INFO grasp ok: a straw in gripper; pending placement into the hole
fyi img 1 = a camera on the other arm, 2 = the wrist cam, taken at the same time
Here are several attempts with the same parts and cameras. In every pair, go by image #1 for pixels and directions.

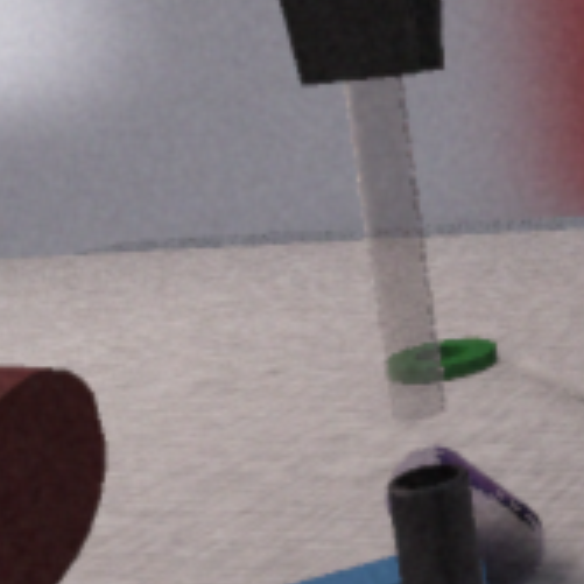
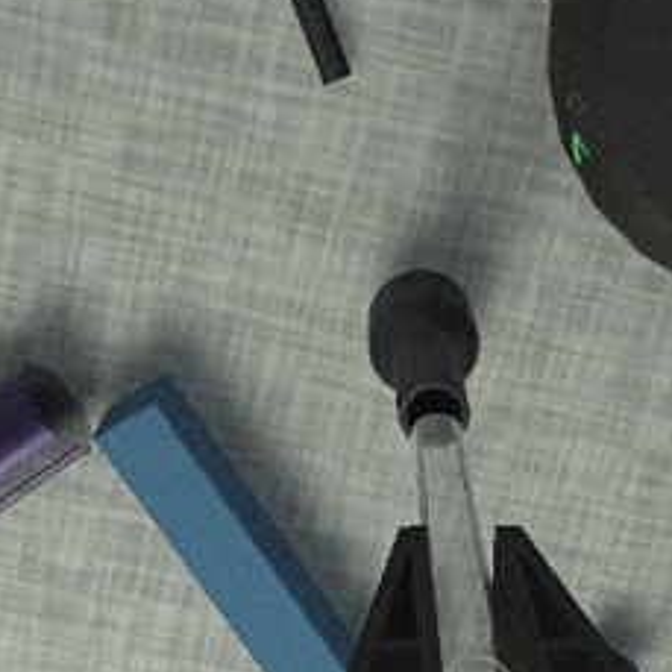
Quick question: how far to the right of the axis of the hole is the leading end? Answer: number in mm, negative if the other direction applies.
0.0

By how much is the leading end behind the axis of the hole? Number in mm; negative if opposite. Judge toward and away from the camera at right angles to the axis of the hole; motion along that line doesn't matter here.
0.0

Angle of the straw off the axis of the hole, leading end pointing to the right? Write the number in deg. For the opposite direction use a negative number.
0.0

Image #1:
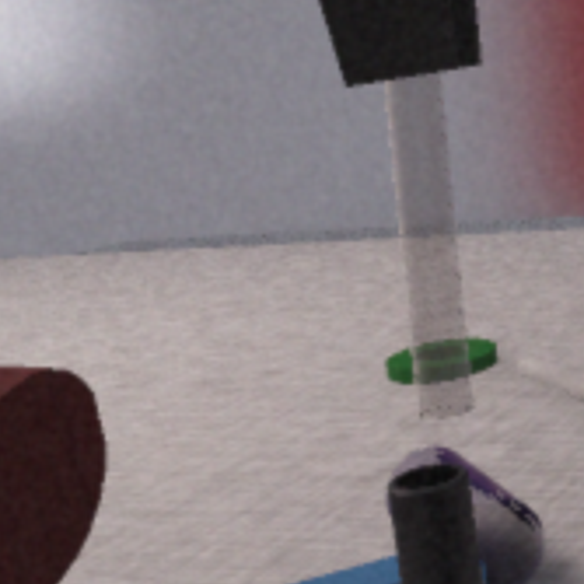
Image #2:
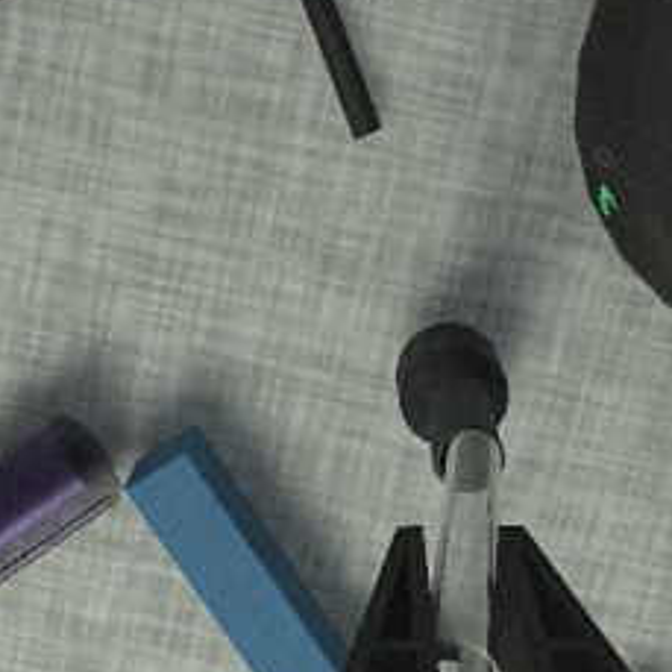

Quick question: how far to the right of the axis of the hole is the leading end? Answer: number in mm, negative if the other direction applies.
+3.9

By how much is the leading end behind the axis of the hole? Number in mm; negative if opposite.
-1.4

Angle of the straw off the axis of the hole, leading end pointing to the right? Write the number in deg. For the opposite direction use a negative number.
-2.0
